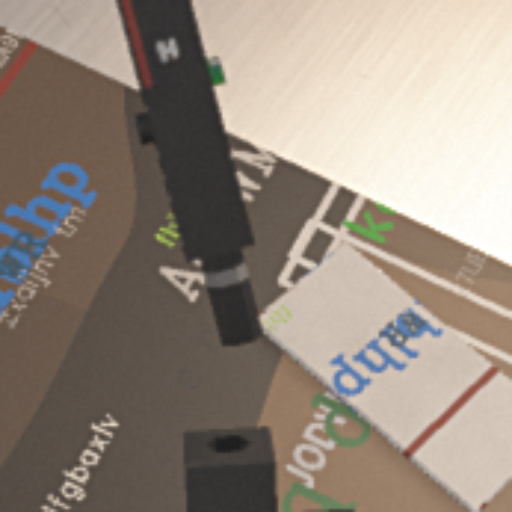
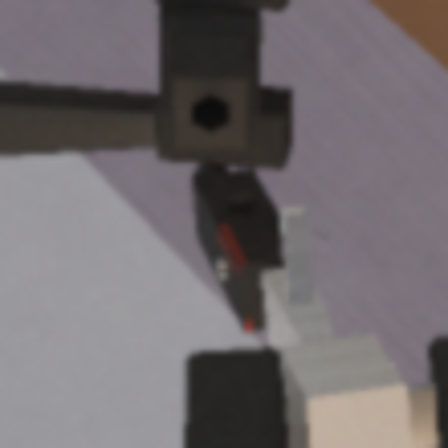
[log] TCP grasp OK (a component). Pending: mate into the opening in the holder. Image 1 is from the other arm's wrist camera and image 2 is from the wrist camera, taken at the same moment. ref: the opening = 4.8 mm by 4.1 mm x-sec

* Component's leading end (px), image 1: [243, 340]
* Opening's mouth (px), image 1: [228, 443]
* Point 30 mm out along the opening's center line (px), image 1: [213, 150]
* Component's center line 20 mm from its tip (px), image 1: [190, 140]
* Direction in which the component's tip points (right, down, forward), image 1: [0.25, 0.92, 0.29]
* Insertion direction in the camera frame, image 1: [0.03, 0.90, 0.43]
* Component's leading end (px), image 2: [211, 178]
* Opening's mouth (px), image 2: [210, 113]
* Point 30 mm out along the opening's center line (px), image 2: [211, 253]
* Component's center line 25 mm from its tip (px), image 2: [251, 251]
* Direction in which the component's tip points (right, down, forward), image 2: [-0.21, -0.34, 0.92]
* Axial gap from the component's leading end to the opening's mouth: 11.0 mm
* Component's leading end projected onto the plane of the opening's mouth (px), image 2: [210, 129]
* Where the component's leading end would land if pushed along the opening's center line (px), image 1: [247, 442]
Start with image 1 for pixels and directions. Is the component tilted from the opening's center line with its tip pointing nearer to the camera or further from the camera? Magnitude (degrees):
8° nearer
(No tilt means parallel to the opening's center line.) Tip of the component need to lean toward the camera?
No
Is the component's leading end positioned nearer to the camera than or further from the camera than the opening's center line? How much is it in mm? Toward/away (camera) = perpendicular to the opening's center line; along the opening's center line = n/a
0.0 mm
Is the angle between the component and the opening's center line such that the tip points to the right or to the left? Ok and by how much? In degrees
12° right
